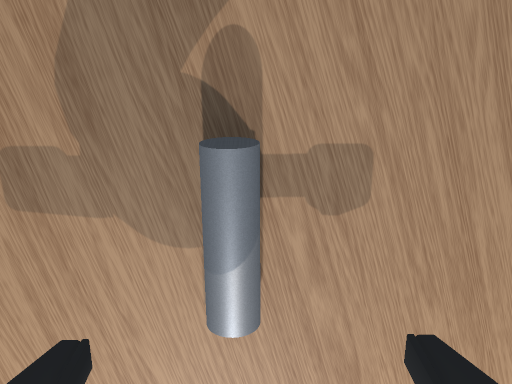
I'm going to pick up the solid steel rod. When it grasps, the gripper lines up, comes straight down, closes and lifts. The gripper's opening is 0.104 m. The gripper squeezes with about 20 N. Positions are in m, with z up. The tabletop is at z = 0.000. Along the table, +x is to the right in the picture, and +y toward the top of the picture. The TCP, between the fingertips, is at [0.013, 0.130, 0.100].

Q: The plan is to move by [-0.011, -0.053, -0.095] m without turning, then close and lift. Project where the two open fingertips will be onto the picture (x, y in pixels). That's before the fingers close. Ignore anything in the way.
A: [135, 326] and [322, 324]

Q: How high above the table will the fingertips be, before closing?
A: 0.006 m

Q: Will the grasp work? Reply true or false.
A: false

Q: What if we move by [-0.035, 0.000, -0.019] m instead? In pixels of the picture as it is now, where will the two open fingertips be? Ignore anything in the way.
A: [11, 321] and [294, 317]
